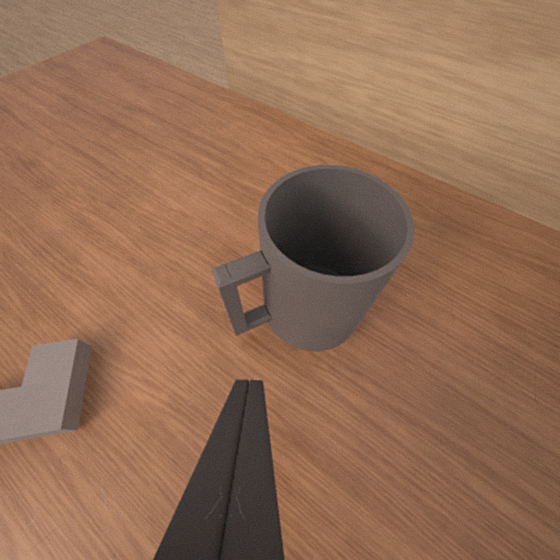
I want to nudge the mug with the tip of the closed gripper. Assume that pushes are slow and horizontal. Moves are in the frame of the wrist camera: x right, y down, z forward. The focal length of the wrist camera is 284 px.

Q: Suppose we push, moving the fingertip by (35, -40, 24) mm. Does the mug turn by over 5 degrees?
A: Yes.

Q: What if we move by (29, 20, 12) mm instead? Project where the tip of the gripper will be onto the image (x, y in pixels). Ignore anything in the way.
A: (305, 414)

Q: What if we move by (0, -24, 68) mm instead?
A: (259, 318)

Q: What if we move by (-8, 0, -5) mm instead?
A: (230, 389)

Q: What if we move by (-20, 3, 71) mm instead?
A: (233, 354)

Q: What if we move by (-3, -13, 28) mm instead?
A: (249, 345)

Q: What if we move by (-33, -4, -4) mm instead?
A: (181, 379)

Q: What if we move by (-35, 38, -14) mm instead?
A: (168, 480)
